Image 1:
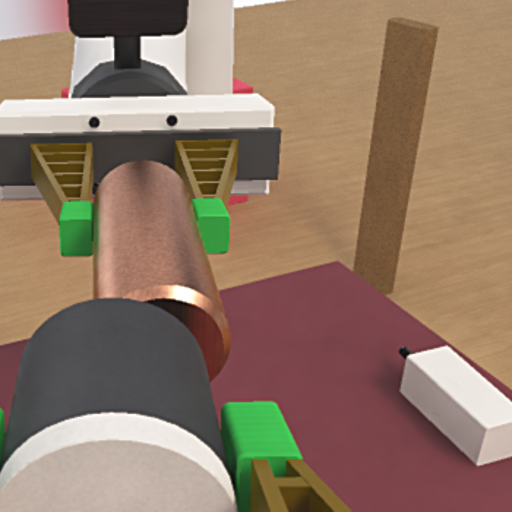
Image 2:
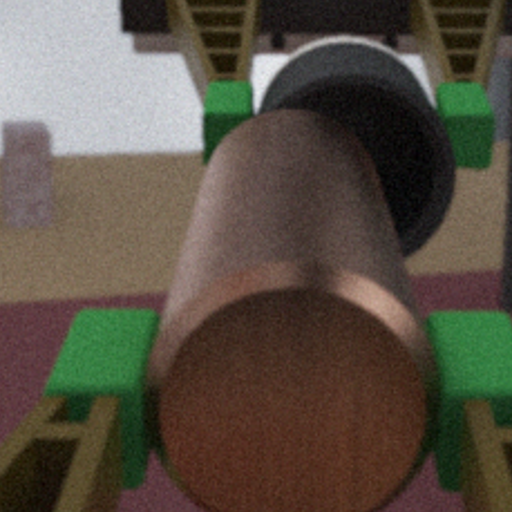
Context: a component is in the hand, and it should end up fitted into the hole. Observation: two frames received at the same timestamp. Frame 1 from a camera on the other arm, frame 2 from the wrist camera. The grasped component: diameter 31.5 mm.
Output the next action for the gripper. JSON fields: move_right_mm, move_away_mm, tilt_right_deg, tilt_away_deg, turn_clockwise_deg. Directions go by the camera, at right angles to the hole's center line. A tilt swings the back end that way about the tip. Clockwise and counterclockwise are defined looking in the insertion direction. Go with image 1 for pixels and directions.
{"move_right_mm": -11.3, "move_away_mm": -0.5, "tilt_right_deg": 1, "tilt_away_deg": 2, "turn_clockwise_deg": 0}
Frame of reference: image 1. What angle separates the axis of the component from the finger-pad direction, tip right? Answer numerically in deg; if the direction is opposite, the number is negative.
0.8
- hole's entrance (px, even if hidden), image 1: [112, 380]
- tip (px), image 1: [162, 350]
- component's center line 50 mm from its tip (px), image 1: [148, 251]
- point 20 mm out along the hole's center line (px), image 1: [111, 331]
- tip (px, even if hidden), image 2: [291, 192]
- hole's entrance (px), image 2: [351, 176]
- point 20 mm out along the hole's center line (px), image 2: [356, 209]
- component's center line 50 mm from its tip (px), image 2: [291, 291]
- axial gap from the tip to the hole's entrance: 1.1 cm
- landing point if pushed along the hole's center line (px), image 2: [291, 175]
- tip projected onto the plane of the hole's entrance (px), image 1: [166, 378]
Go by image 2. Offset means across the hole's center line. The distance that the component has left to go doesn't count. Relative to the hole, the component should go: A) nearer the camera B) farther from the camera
B
